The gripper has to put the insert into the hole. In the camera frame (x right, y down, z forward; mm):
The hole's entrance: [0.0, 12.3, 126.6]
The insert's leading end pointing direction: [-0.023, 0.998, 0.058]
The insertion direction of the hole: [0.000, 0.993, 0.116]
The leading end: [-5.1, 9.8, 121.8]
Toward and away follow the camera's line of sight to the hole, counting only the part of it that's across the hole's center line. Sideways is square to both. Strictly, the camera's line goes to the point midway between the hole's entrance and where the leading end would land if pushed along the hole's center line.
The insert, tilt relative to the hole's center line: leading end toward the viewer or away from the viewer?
toward
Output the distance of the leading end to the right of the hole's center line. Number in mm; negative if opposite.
-5.2
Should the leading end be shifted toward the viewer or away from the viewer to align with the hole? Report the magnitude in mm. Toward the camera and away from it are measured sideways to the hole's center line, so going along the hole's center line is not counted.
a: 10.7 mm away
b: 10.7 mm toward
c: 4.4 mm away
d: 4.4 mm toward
c
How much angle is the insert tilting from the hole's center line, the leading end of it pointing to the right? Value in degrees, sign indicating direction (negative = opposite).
-1
